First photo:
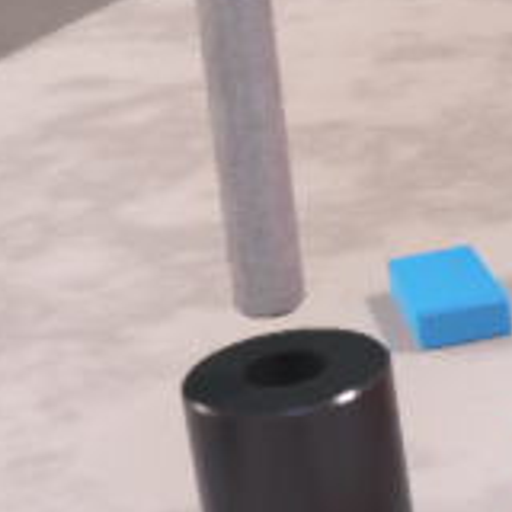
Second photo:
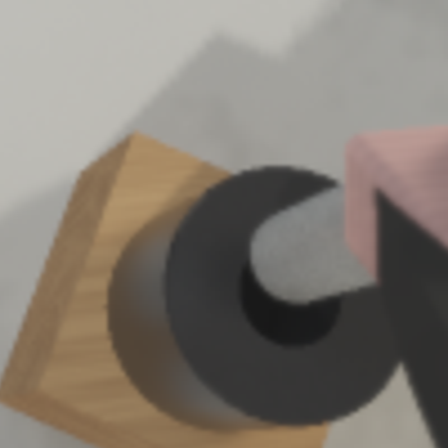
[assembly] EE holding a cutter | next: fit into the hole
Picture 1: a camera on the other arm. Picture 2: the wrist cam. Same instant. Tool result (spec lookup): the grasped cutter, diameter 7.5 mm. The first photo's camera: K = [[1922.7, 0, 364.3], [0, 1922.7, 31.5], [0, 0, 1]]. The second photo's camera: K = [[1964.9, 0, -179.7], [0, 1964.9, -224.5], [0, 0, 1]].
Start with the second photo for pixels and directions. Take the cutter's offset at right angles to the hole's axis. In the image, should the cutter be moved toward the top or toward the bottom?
Bottom
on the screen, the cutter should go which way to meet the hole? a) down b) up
a
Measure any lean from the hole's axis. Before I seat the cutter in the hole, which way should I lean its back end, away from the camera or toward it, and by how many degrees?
Away from the camera, by 3 degrees.
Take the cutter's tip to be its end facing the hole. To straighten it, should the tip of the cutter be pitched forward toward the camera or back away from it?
The tip should be pitched forward toward the camera.
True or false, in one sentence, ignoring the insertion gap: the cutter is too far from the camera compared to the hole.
False, it is not too far from the camera.
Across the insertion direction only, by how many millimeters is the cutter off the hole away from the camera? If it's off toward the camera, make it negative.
-1.3 mm
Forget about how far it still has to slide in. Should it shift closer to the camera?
No
